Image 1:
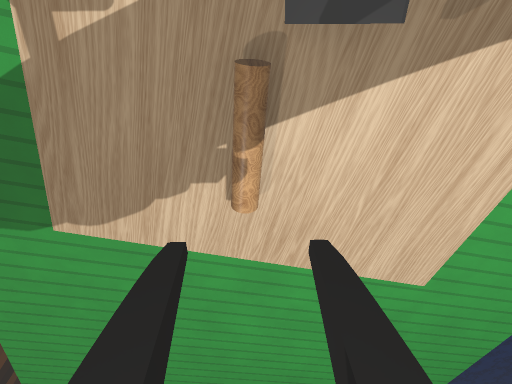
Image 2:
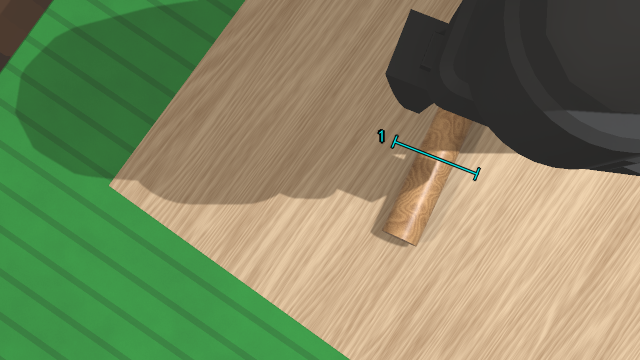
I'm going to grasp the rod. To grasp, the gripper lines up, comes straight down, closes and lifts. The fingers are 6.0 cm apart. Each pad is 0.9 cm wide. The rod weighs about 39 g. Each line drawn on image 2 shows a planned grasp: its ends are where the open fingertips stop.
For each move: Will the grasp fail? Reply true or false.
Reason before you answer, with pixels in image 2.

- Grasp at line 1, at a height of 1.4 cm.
Open fingertips: (394, 141) and (476, 174)
Way in: clear.
The fingers overlap it by 1.2 cm from their tips.
Width at the pads: 2.5 cm
Once gripped, the pads press on it about 5° from head-on.
Weight: about 39 g
Center of mass: (437, 154), 0.2 cm horizontally from the middle of where it's gripped
The pads can hold that.
Answer: false
